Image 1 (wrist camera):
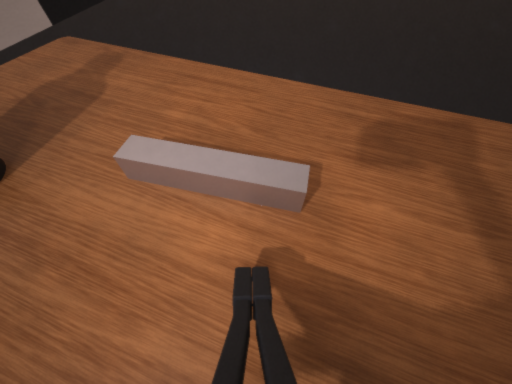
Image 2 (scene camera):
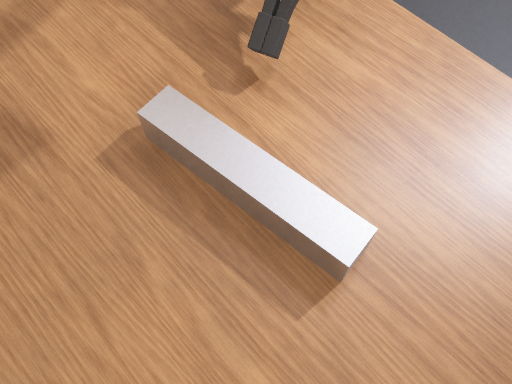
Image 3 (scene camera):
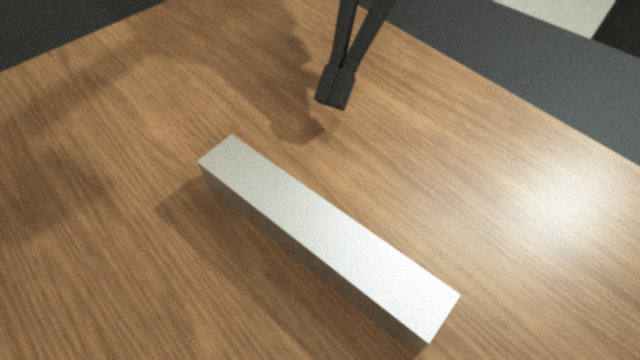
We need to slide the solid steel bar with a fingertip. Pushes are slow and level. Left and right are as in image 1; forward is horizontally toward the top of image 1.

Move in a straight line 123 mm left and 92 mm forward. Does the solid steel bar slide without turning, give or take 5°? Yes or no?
Yes

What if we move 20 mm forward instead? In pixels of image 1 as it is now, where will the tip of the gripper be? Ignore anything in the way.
(252, 239)

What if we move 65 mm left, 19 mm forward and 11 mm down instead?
(141, 249)

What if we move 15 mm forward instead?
(252, 248)

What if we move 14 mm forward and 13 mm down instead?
(252, 258)

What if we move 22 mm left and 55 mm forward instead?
(218, 188)
